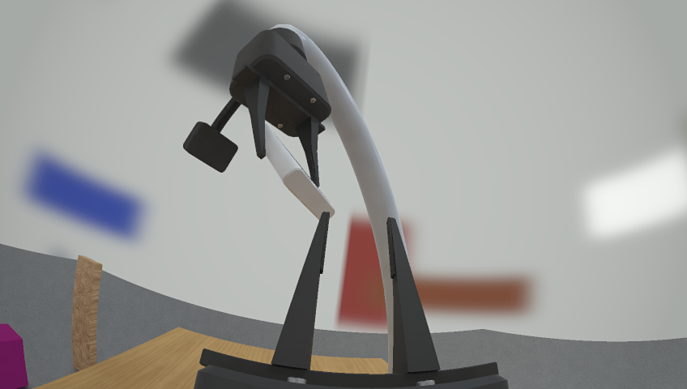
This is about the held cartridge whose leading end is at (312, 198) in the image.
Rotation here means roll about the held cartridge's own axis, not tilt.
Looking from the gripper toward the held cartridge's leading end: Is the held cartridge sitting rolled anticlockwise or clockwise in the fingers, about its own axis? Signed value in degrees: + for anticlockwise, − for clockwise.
15
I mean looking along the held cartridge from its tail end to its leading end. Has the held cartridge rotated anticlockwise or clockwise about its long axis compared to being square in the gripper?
anticlockwise
